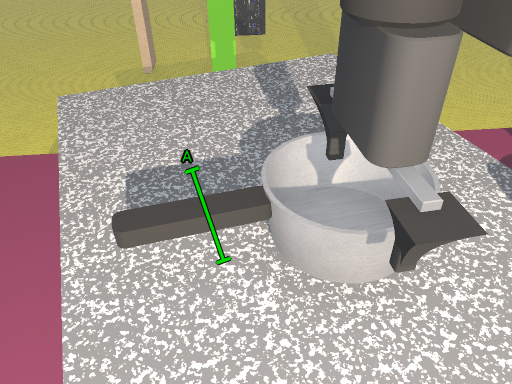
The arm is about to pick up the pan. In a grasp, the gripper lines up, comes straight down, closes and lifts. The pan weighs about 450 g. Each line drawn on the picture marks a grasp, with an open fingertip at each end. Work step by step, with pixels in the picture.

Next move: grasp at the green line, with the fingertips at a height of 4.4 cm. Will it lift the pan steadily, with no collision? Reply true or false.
Open fingertips: [192, 170] and [223, 260]
Way in: clear.
The fingers overlap it by 0.5 cm from their tips.
Width at the pads: 2.1 cm
Once gripped, the pads press on it head-on.
Weight: about 450 g
Center of mass: [334, 211], 9.7 cm horizontally from the middle of where it's gripped
That's more twist than the pads can resist.
Answer: false
